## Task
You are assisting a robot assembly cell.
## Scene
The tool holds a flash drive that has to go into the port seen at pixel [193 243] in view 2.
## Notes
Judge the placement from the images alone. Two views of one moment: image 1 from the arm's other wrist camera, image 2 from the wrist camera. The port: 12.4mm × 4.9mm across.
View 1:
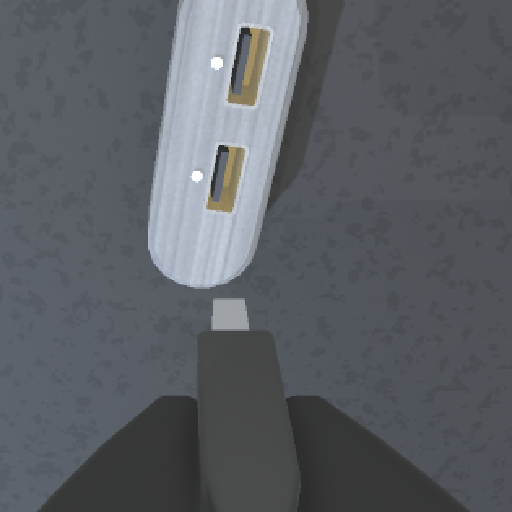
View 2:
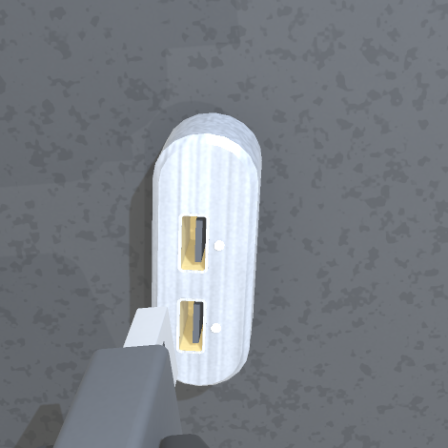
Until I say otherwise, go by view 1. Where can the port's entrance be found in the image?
(225,179)
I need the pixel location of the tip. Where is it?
(227,334)
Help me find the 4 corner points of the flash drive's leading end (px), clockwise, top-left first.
(212,298), (245,298), (241,368), (210,368)
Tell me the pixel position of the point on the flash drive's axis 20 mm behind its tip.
(236,423)
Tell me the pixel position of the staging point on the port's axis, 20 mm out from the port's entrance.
(232,228)
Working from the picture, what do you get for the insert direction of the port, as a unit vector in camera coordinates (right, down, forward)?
[0.00, -0.57, 0.82]
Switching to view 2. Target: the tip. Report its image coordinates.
(158,341)
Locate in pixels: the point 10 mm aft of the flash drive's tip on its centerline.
(143,389)
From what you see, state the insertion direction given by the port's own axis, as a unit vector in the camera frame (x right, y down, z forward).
[-0.03, -0.30, 0.95]
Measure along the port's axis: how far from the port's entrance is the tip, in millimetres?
40 mm
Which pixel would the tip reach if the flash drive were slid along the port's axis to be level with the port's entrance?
(197,211)
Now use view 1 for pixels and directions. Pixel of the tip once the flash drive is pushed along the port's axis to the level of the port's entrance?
(215,215)
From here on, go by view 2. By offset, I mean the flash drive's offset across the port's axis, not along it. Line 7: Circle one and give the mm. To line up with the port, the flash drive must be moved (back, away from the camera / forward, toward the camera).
Back, away from the camera, 7 mm
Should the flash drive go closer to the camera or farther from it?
Farther
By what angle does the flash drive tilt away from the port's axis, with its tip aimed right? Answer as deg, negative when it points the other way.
0.0
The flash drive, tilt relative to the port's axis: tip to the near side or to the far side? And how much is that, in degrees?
0.0°
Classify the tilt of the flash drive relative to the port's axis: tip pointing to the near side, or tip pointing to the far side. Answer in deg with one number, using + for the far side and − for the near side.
0.0
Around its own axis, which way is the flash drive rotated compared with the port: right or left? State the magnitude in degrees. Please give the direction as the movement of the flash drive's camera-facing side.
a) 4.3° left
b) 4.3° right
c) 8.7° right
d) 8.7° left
d
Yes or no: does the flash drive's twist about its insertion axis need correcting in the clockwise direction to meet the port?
Yes
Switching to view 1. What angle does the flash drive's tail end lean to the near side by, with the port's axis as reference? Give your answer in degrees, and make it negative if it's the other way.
0.0
